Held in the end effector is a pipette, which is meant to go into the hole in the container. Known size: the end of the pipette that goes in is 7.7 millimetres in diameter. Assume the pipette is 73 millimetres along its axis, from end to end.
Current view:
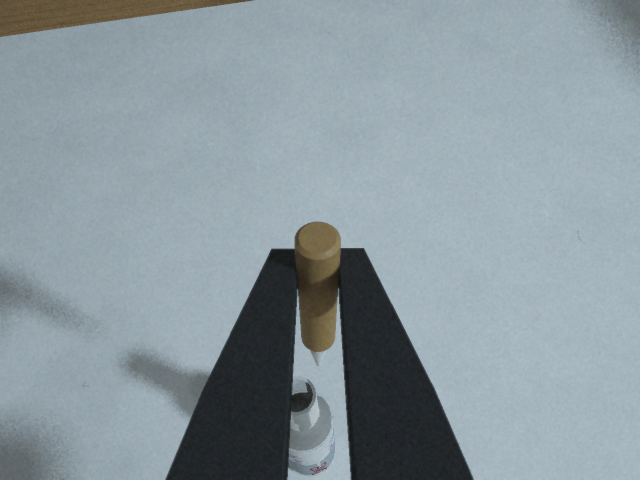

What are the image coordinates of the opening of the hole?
(296, 395)
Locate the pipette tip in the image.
(318, 364)
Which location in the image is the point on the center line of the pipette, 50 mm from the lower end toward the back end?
(317, 290)
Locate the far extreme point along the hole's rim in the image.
(293, 379)
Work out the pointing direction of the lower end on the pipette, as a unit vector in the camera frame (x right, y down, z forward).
[0.01, 0.57, 0.82]
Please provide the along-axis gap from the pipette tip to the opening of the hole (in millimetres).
30.2 mm
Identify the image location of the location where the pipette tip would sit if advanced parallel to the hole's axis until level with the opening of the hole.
(322, 393)
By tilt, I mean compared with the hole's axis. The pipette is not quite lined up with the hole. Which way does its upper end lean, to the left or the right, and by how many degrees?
To the right, 3°
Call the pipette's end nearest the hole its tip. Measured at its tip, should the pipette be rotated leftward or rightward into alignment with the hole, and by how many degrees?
Rightward, 3°
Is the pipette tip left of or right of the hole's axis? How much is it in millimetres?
Right, 10.0 mm
